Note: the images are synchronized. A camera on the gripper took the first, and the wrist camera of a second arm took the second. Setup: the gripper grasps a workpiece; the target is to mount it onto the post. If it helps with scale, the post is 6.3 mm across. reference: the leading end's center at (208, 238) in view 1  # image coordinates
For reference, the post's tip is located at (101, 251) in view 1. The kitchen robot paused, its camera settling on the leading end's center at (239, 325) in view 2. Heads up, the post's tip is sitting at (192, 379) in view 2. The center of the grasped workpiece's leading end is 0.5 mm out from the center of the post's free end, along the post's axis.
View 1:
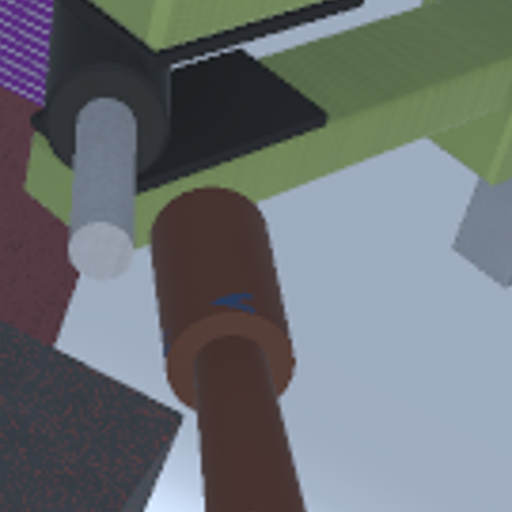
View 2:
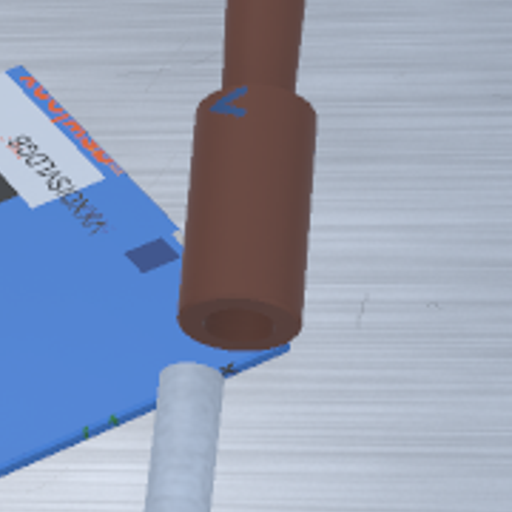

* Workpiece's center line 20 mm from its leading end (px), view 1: (229, 359)
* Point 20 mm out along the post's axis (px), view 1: (96, 366)
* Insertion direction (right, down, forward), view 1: [-0.06, -0.70, 0.71]
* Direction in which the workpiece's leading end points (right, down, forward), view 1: [-0.13, -0.72, 0.68]
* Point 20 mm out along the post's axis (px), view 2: (211, 201)
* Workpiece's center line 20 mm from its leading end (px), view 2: (255, 130)
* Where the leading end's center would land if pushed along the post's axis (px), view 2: (238, 331)
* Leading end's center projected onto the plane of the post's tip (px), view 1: (208, 235)

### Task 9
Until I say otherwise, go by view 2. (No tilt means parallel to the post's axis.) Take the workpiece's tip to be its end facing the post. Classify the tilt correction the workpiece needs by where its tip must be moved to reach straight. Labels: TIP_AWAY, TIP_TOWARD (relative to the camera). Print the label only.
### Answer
TIP_TOWARD

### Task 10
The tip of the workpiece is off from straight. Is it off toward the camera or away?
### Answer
away

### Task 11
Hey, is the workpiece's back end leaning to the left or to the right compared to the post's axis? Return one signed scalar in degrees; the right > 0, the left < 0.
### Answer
-1

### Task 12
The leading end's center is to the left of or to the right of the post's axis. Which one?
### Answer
Right

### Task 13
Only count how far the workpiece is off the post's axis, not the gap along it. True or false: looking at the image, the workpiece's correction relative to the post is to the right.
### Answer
False

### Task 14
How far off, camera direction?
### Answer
9.9 mm too close to the camera.

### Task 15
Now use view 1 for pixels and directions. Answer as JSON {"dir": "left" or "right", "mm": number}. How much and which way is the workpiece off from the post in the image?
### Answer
{"dir": "right", "mm": 10.4}

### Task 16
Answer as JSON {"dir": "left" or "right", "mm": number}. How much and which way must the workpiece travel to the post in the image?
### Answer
{"dir": "left", "mm": 10.4}
